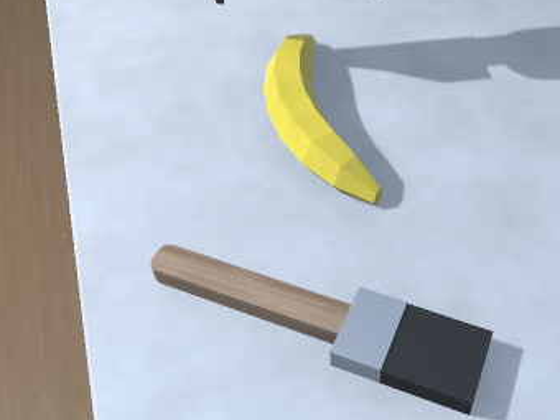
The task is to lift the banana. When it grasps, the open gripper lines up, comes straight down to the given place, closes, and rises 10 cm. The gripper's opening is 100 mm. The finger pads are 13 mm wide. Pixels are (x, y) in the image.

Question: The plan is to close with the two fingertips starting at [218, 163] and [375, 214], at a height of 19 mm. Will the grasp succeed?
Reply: No
